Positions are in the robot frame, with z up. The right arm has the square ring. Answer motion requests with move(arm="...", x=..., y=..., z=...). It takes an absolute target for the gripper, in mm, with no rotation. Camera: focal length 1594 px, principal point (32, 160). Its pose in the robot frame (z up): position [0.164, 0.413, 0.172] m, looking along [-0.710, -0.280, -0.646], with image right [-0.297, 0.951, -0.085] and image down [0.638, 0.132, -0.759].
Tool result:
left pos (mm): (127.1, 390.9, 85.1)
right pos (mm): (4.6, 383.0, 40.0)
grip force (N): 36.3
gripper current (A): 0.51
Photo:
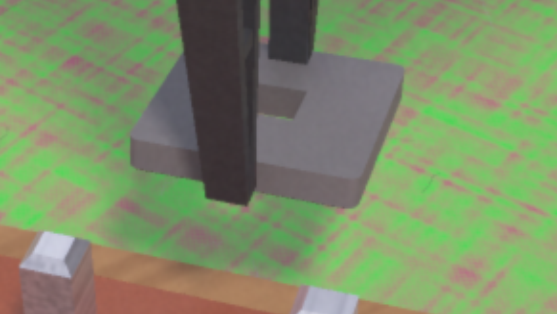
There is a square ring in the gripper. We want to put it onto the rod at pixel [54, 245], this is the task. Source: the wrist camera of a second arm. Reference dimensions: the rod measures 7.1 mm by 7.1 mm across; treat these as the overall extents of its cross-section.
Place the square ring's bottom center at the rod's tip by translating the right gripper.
move(arm="right", x=29.4, y=360.5, z=37.8)
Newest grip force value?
36.3 N
